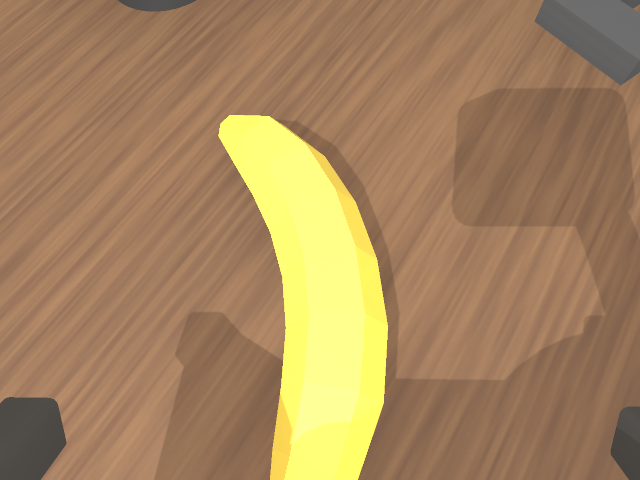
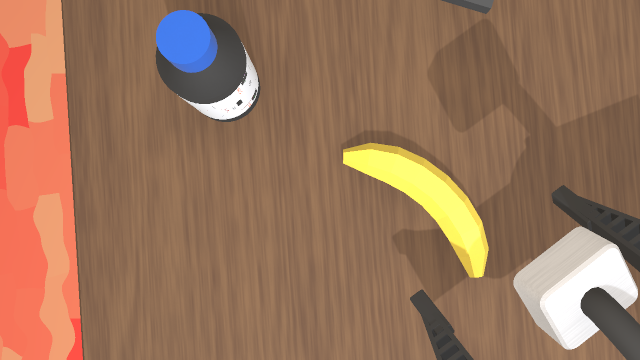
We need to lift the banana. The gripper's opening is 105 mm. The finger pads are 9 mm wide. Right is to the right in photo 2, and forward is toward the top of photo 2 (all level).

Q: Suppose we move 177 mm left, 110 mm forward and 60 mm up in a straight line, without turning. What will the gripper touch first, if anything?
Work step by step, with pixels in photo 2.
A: Path of the gripper's tip: [488, 245] to [204, 57]
Height above the table: 47 mm to 107 mm
Nothing is in the way.
Answer: Nothing
